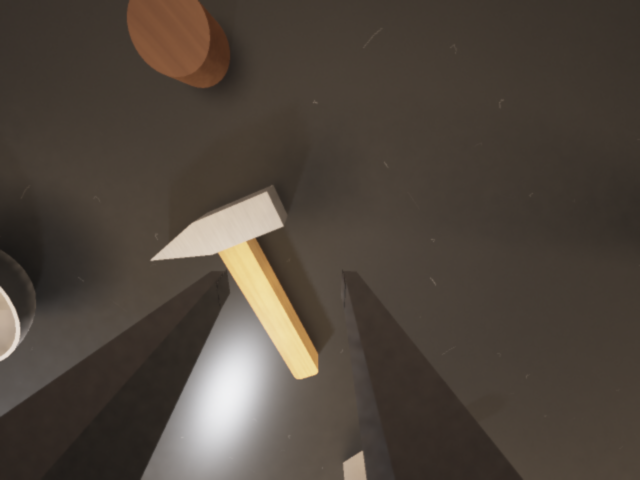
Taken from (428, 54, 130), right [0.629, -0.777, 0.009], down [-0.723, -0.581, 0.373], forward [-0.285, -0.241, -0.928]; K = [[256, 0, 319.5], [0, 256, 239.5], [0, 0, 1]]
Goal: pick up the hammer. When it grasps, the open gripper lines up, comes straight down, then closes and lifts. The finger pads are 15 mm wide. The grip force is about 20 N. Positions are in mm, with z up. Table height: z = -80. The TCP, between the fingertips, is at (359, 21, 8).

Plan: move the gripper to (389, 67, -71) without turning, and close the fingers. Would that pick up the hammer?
No.

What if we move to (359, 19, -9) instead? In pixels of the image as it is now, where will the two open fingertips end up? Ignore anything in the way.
(240, 268) and (341, 269)

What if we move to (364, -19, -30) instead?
(297, 279) and (383, 279)
